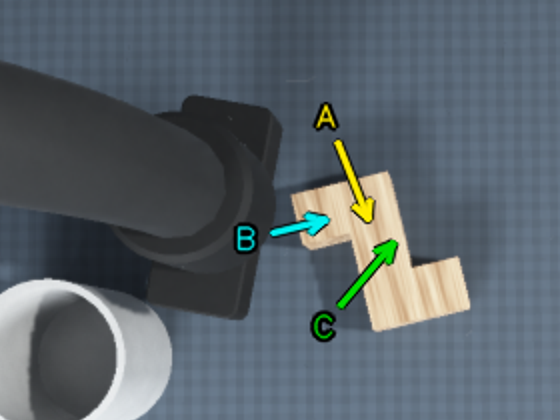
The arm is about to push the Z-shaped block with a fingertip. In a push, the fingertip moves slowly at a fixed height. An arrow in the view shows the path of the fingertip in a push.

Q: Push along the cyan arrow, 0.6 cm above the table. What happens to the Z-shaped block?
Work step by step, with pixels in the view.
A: The push goes from [273, 232] to [325, 220].
In the view, it goes mostly right.
The center of mass is at [382, 253].
The push's line passes above the center of mass.
Pushing right, above the center of mass, turns it clockwise.
Answer: It slides, and turns clockwise by about 15° (seen from above).
